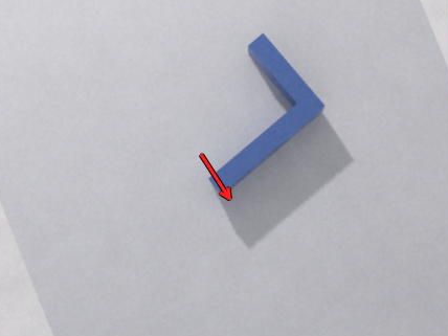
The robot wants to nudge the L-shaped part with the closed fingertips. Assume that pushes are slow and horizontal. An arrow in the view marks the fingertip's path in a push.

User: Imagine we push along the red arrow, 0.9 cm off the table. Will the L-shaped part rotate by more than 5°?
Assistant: Yes

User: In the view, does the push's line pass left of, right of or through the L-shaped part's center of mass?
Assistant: Left of it

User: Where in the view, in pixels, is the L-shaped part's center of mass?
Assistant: (271, 118)

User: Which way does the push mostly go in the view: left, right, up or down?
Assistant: down

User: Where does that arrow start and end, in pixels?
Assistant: From (201, 155) to (229, 198)
